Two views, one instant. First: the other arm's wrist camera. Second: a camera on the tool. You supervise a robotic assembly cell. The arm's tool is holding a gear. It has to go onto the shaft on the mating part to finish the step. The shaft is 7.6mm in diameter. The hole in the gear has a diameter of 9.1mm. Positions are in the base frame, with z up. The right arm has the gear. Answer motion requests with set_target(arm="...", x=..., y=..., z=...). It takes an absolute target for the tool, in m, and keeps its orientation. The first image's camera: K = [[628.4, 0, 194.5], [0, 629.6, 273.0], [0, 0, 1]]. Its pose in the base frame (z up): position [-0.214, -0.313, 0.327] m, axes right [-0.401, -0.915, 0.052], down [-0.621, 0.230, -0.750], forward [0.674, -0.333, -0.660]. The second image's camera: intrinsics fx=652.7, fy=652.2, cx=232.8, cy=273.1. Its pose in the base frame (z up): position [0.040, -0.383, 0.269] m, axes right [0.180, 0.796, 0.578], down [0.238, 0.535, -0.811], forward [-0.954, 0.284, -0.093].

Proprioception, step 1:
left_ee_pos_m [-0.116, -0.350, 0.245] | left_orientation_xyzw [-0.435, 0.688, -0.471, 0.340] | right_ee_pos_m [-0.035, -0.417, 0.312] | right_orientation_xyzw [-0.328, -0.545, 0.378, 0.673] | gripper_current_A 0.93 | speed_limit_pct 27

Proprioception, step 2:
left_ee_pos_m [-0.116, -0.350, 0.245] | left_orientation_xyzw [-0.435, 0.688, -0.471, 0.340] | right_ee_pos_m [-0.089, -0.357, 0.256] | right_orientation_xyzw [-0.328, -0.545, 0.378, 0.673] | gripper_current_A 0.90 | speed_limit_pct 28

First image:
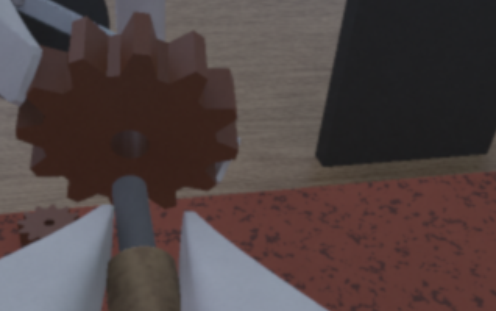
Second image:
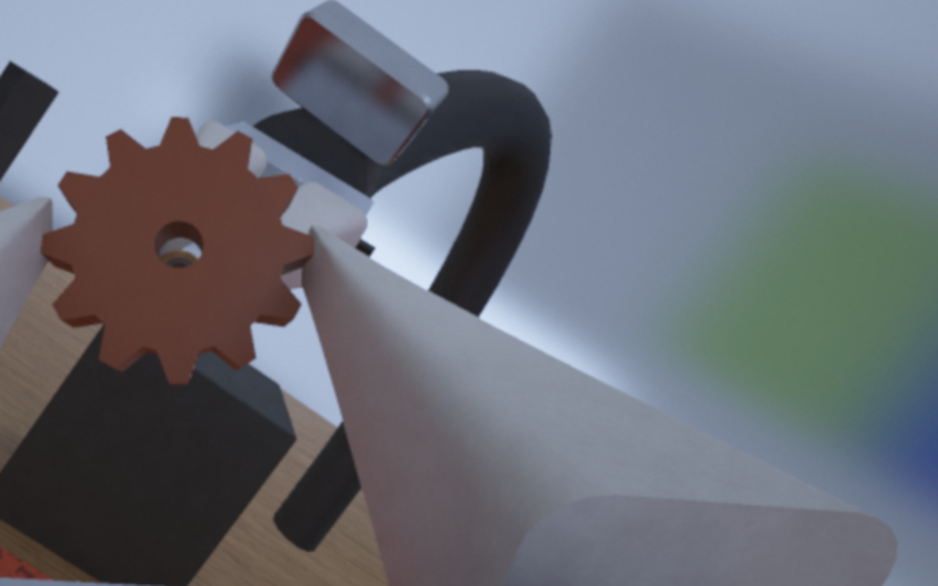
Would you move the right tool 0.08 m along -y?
set_target(arm="right", x=-0.089, y=-0.437, z=0.256)
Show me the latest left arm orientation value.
[-0.435, 0.688, -0.471, 0.340]
